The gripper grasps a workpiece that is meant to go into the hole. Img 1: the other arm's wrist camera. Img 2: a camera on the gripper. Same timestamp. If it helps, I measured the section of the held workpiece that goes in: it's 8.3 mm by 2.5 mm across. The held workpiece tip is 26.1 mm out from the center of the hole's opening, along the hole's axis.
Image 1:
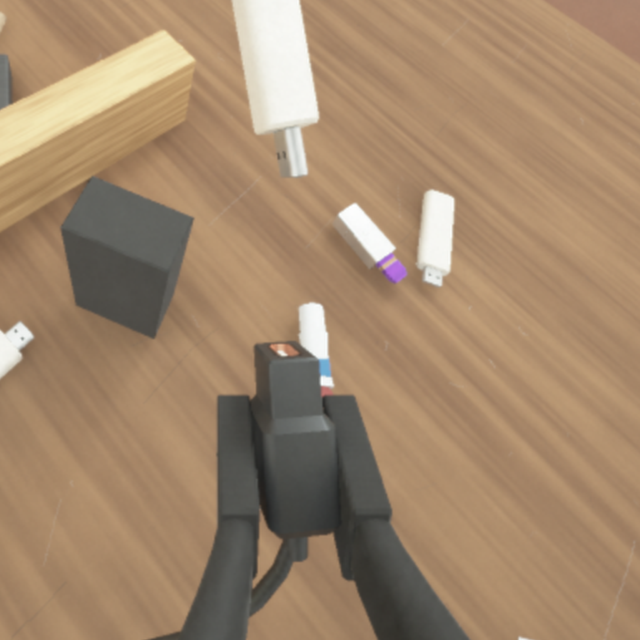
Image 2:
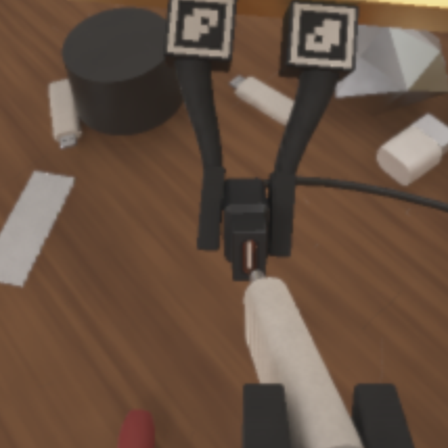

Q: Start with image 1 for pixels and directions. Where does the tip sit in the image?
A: (293, 176)
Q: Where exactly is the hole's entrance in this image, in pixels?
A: (283, 349)
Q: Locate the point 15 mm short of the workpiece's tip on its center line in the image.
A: (276, 73)
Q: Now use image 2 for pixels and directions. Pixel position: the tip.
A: (256, 289)
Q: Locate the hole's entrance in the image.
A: (249, 257)
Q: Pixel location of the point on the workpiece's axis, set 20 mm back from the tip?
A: (284, 357)
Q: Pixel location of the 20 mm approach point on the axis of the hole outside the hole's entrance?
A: (256, 316)
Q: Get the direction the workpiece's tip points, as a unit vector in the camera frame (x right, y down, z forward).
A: [-0.15, -0.26, 0.95]
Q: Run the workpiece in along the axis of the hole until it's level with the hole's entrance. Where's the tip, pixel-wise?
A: (247, 214)
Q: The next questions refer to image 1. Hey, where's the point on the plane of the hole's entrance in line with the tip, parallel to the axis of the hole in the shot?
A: (307, 366)
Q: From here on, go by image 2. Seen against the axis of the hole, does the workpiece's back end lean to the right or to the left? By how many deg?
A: 8 degrees right
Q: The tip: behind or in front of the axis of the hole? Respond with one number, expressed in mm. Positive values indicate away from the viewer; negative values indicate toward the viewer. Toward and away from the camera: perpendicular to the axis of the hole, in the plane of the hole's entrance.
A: -11.2
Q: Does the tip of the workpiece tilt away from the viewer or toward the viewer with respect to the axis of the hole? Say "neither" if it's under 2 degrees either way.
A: away
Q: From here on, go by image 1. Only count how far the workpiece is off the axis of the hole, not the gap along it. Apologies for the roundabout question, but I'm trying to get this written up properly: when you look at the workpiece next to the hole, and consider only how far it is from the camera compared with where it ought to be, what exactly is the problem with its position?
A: It's too close to the camera
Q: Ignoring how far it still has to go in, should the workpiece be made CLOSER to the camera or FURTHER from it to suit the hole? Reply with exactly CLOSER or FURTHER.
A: FURTHER
